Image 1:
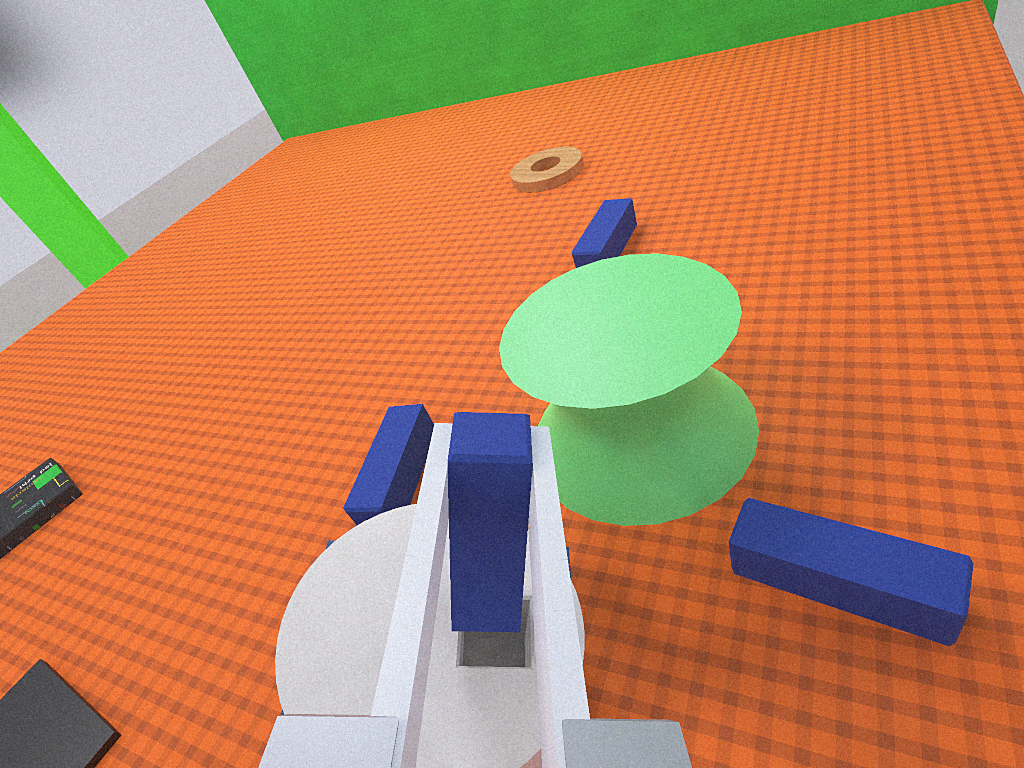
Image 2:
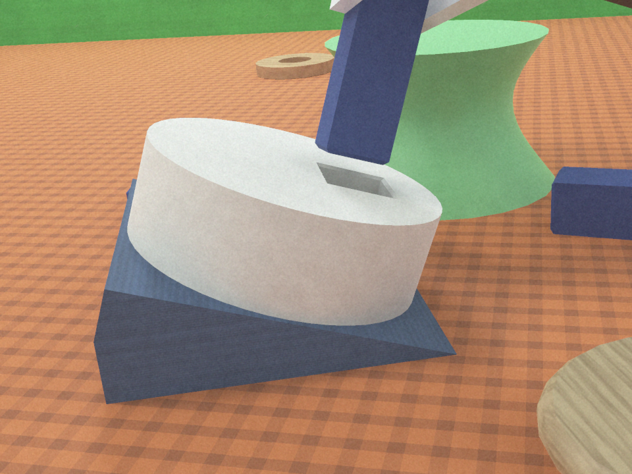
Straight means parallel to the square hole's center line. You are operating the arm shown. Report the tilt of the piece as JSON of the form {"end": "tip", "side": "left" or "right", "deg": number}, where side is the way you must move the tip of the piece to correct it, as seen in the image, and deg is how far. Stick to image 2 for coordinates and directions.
{"end": "tip", "side": "left", "deg": 3}

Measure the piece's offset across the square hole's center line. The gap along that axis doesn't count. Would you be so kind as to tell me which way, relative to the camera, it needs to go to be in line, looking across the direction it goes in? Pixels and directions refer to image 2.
Toward the camera

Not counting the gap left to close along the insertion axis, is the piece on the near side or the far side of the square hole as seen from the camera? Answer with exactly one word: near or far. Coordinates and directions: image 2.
far

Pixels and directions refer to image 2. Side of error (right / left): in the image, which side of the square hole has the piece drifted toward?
Left

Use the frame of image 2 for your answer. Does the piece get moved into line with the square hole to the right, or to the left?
right

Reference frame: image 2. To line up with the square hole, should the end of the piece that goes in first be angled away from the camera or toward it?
away
